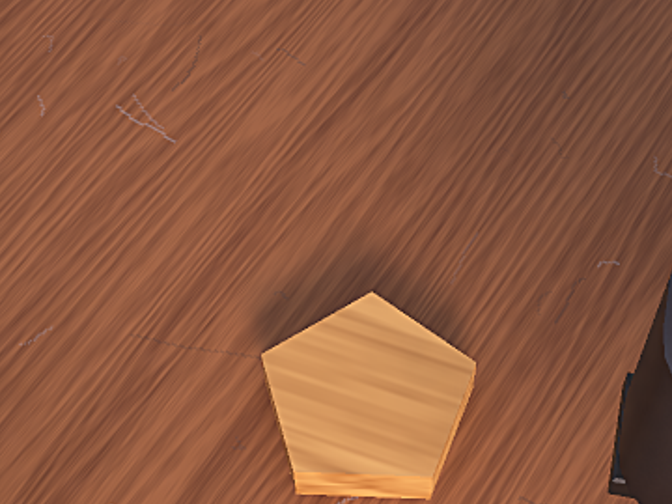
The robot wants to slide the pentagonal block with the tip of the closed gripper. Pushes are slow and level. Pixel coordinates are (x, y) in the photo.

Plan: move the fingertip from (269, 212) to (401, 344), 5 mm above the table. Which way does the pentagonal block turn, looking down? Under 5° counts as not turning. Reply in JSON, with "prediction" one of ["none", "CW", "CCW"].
{"prediction": "CW"}
